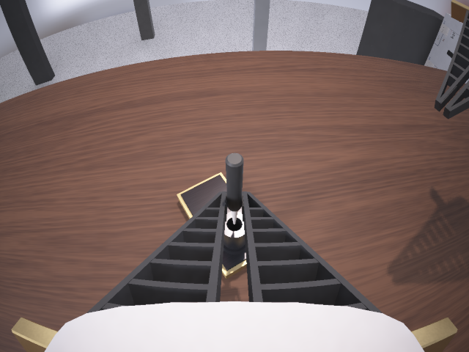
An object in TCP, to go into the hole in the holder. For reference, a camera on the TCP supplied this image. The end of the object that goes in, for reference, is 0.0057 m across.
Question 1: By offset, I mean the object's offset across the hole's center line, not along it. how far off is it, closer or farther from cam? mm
closer, 2.8 mm
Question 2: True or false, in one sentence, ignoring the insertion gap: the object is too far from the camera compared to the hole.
False, it is not too far from the camera.
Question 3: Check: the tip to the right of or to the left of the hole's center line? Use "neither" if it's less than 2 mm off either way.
neither
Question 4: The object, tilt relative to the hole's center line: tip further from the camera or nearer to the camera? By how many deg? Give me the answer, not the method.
0°
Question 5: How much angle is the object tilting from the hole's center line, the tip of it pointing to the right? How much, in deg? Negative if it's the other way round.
0
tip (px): (234, 223)
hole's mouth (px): (234, 224)
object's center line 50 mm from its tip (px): (234, 184)
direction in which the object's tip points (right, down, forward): [0.00, 0.58, 0.81]
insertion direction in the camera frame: [0.00, 0.58, 0.81]
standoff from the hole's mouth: 7.1 mm
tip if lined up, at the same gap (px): (234, 220)
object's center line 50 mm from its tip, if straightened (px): (234, 184)
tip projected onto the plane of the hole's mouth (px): (234, 227)
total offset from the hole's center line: 2.8 mm
